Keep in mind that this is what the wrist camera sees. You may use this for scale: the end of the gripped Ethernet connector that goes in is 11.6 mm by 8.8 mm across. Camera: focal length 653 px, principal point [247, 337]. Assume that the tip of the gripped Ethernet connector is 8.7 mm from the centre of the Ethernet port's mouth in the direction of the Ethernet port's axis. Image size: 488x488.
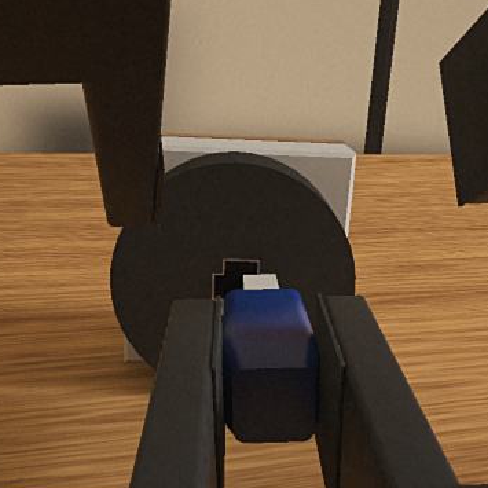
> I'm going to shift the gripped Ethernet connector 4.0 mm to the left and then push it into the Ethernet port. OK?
No. Swing the gripped Ethernet connector's rear end 3.2 degrees further from the camera, pivoting on its tip. Twist it 3.5 degrees clockwise, as seen from its rear end. Then make that move, and push it straight in.
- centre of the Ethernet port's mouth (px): [240, 287]
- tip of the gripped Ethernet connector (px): [259, 301]
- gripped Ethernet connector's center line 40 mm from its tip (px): [270, 377]
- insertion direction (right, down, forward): [-0.02, -0.39, 0.92]
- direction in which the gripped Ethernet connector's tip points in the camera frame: [-0.02, -0.34, 0.94]
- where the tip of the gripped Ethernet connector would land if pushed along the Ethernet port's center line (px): [258, 287]
